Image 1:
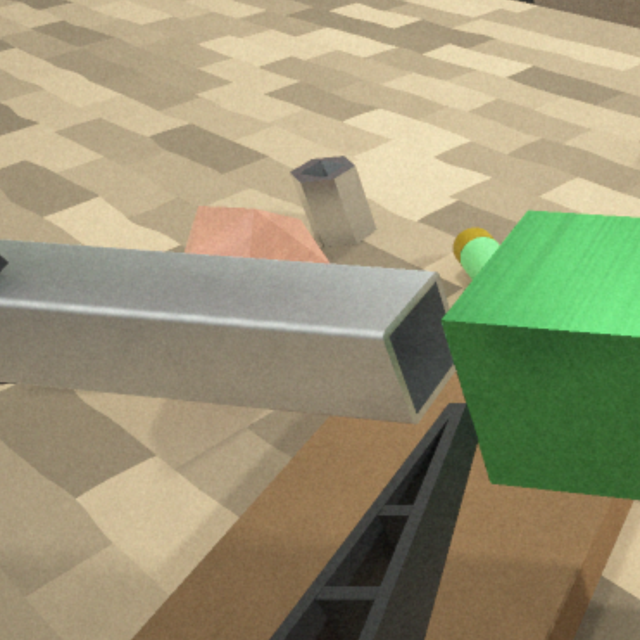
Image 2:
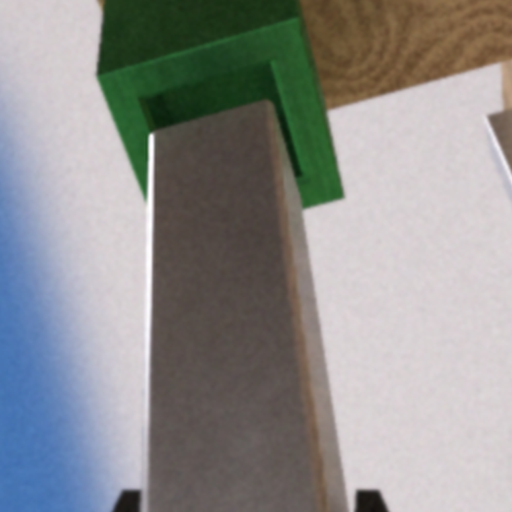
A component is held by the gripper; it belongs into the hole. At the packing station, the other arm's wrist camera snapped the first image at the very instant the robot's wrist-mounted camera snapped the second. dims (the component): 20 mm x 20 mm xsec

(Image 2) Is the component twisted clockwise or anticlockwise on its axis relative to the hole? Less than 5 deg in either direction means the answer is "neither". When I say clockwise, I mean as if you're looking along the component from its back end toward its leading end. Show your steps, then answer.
Across its leading end, its midline runs from (168, 187) to (287, 154)
Matched to the hole, that would run from (168, 187) to (287, 154)
So it's rolled about 0°
So: neither
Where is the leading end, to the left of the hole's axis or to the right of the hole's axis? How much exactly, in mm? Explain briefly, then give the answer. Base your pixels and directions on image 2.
Leading end at (227, 171), hole at (226, 141)
Gap along the axis ≈ 14.2 mm
Pushed straight in, it lands at (224, 128)
Its miss has a component of 0.8 px to the left
Scale that way ≈ 5.9 px/mm
Offset = 0.8 / 5.9 = 0.1 mm
So: 0.1 mm left
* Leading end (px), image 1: (426, 347)
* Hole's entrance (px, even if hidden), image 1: (507, 344)
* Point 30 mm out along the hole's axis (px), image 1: (350, 330)
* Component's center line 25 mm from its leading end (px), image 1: (297, 336)
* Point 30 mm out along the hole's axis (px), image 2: (233, 237)
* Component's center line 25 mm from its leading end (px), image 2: (233, 258)
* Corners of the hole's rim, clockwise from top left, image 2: (144, 101), (271, 65), (303, 178), (185, 211)
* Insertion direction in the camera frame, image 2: [-0.06, -0.68, 0.73]
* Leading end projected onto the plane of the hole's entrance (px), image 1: (502, 354)
